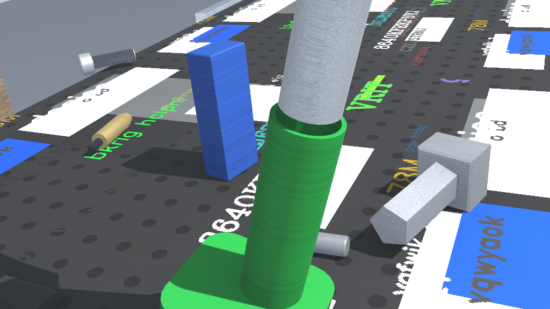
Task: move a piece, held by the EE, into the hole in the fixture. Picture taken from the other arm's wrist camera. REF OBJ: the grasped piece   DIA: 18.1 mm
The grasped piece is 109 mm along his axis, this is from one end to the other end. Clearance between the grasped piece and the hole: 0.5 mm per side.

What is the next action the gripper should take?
It's lined up and straight, so push it straight in.

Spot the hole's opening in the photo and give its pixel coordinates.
(308, 117)

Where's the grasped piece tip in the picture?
(310, 107)

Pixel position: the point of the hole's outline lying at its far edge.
(311, 103)

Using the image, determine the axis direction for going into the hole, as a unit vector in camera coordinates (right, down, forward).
[-0.16, 0.83, 0.54]

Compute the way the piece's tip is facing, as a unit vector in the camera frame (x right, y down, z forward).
[-0.16, 0.83, 0.54]

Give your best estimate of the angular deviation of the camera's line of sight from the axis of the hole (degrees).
62°

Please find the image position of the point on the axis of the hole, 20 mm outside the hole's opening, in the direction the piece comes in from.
(323, 51)

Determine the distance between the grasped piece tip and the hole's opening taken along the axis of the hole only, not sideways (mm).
3.3 mm

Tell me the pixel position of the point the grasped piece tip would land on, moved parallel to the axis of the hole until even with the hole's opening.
(308, 118)
